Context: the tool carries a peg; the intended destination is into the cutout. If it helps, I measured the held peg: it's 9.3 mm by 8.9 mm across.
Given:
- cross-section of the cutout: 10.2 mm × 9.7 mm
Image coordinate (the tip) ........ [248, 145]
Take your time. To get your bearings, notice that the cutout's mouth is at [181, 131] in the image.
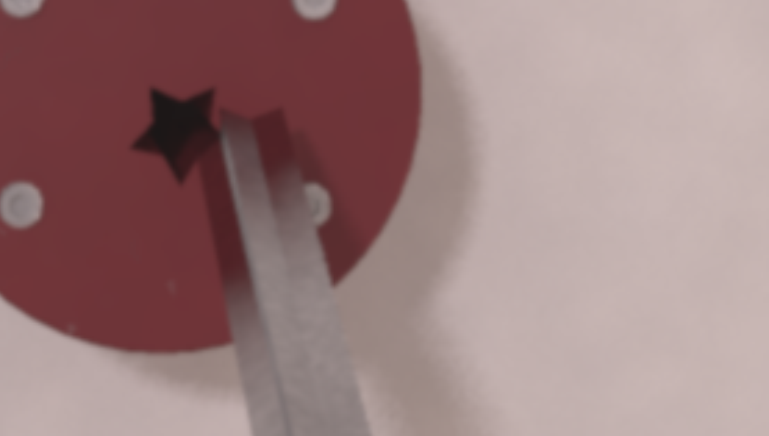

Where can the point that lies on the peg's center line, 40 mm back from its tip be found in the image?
[305, 385]
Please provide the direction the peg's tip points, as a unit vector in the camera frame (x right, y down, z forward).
[-0.07, -0.55, 0.83]
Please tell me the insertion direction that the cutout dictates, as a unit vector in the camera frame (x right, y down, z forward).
[-0.06, -0.21, 0.98]
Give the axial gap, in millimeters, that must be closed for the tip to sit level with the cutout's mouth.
Hard to tell when looking along the axis: probably 0 to 14 mm. A side view would help.
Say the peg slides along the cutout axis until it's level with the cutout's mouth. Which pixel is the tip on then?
[239, 135]
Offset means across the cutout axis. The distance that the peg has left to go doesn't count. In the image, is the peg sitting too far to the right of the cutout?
Yes
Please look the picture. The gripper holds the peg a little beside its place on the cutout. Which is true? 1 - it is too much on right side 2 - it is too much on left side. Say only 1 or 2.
1
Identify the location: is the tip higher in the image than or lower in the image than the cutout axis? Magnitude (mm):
0 mm
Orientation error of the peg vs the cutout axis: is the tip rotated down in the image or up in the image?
up
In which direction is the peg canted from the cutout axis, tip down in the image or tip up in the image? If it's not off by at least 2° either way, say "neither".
up
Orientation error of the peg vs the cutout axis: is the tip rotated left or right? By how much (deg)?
left, 1°
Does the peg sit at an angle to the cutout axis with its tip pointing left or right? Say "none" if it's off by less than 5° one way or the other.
none
